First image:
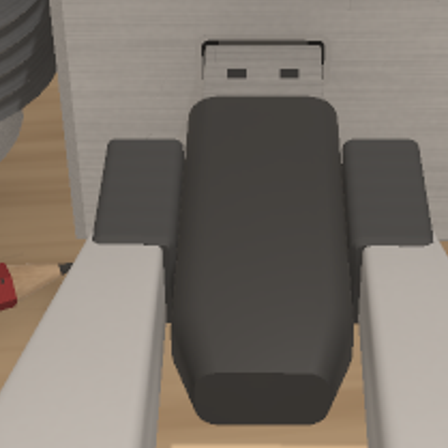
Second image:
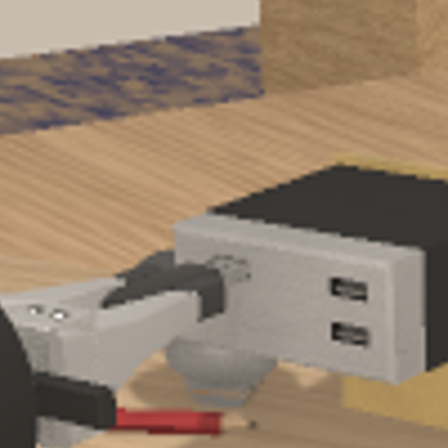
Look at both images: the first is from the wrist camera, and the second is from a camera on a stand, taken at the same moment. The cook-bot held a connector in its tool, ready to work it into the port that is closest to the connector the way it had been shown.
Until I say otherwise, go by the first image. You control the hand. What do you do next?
It's lined up and straight, so slide it straight in.
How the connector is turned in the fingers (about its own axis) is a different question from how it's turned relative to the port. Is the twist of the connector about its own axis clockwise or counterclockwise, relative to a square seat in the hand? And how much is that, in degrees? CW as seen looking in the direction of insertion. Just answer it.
0.0°
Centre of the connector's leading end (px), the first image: (263, 62)
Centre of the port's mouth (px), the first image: (263, 62)
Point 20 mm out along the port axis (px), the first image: (262, 176)
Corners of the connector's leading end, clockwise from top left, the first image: (205, 44), (321, 44), (319, 81), (206, 80)
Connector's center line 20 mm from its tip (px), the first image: (262, 177)
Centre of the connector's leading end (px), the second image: (231, 267)
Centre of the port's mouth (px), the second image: (231, 267)
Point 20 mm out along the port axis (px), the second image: (185, 285)
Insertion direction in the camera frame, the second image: [0.54, -0.30, 0.78]
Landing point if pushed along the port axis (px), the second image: (231, 267)
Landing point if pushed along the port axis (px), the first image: (263, 62)
